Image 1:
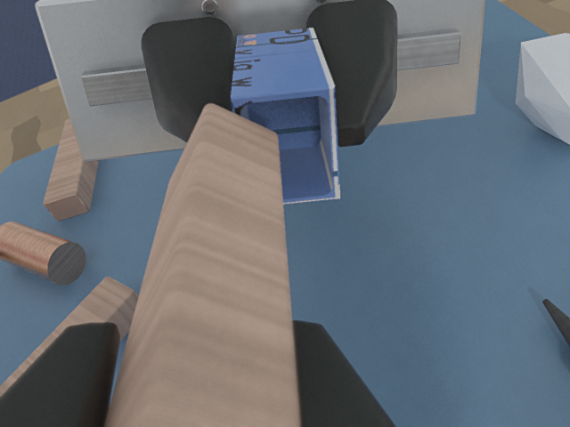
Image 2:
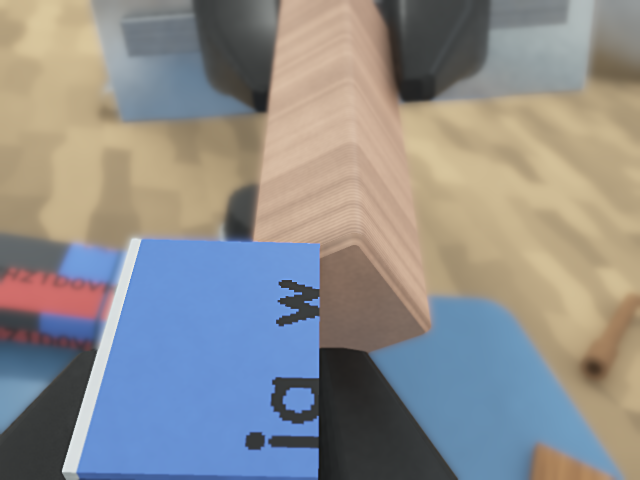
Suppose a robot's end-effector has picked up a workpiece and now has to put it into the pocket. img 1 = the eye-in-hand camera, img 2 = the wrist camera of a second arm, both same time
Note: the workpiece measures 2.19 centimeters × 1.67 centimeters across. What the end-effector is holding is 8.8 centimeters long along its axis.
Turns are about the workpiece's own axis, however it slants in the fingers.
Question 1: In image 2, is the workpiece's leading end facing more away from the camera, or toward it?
toward
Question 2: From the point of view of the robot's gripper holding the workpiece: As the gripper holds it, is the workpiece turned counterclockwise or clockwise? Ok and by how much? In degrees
clockwise, 26°
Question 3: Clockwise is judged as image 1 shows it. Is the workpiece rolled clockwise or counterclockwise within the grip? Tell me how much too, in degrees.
clockwise, 26°
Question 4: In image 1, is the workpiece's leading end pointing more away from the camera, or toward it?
away
